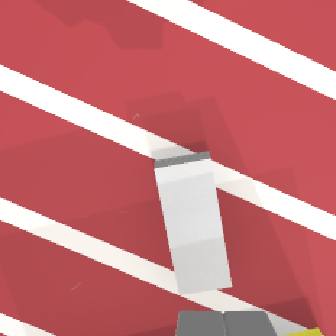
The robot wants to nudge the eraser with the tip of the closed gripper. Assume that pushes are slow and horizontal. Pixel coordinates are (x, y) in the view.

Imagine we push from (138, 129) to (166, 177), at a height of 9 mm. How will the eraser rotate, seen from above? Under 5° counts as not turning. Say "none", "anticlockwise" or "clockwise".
none
